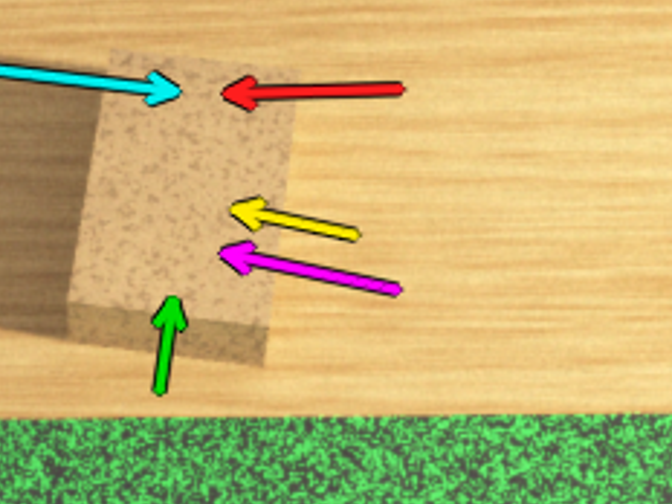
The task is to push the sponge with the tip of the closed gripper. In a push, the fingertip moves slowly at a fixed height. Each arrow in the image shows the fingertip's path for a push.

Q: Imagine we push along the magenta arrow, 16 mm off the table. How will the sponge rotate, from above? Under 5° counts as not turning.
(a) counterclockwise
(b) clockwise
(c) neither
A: b
